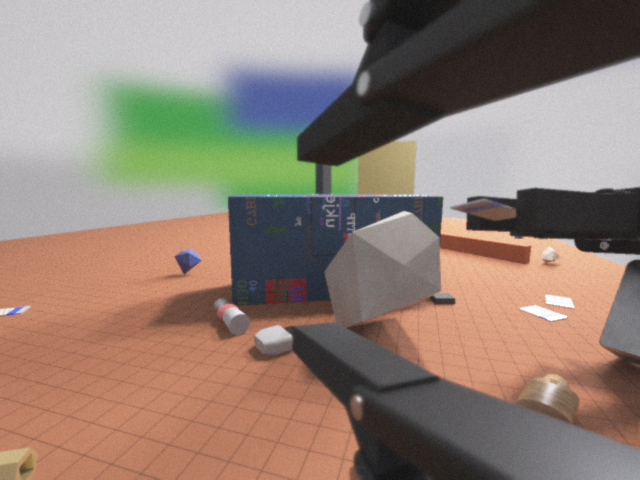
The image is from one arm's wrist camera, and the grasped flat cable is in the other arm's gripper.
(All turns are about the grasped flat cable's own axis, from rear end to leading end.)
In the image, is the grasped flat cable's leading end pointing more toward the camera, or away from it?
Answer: Toward
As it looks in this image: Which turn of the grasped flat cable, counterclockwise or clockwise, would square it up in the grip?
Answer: Clockwise
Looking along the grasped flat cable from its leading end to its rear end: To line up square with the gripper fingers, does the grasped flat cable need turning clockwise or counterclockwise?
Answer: Clockwise
